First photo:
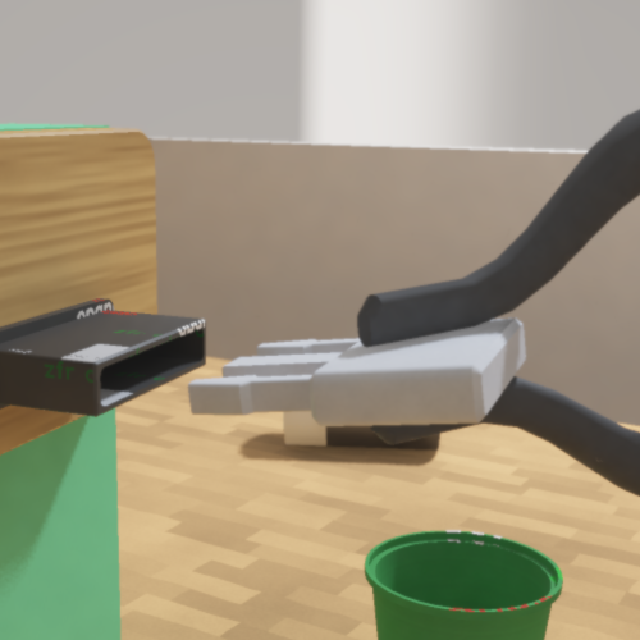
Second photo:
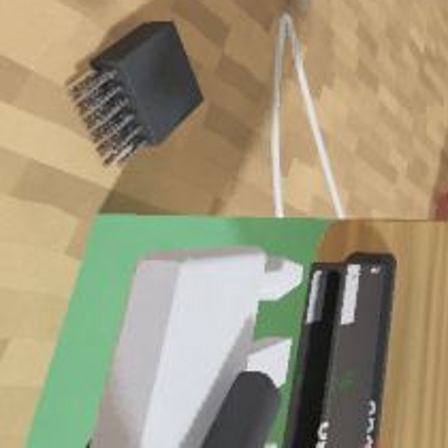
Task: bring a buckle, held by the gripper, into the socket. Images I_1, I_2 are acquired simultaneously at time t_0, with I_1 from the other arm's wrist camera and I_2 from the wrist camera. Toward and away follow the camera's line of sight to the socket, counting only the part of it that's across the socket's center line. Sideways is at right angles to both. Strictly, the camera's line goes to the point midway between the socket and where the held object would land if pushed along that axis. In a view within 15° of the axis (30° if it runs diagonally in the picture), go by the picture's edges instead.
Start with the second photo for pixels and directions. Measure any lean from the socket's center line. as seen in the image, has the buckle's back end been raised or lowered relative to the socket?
it's been lowered.
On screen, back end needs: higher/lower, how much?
Higher, 4°
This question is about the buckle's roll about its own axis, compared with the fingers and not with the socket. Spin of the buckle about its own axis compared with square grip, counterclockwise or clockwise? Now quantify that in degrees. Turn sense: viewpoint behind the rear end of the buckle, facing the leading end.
0°
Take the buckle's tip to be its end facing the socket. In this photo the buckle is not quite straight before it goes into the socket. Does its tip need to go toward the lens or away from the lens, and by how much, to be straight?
Toward the lens, 7°
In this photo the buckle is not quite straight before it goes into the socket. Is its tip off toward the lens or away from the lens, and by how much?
Away from the lens, 7°
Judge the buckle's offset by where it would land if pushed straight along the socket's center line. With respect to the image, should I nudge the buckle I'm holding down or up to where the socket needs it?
down
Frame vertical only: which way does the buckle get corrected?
Toward the bottom
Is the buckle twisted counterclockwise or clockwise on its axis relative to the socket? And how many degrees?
0°
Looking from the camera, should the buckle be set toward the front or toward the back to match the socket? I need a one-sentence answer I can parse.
It should be set toward the back.
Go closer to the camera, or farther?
Farther.
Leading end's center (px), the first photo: (230, 376)
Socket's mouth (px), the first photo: (156, 364)
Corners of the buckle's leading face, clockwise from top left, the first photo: (187, 384), (263, 343), (267, 370), (191, 415)
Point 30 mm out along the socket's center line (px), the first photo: (328, 383)
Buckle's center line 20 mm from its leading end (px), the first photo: (352, 371)
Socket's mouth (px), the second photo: (313, 369)
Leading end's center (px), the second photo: (276, 359)
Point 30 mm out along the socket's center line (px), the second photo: (217, 402)
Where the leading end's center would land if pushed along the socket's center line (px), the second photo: (318, 347)
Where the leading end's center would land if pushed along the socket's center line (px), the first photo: (145, 366)
